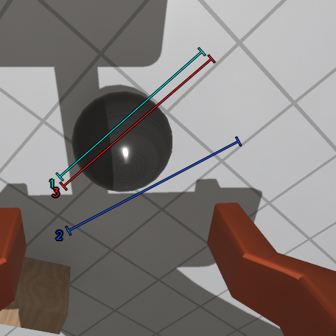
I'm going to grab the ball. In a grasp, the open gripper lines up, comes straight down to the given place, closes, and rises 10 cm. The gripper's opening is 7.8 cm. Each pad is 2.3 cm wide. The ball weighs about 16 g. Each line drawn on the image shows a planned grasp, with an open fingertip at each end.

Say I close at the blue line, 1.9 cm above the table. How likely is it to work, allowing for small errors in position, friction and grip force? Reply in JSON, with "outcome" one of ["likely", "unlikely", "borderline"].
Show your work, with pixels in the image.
Open fingertips: (68, 230) and (238, 141)
Way in: clear.
The fingers overlap it by 1.3 cm from their tips.
They only catch its edge, so the first finger pushes it aside.
Answer: {"outcome": "unlikely"}
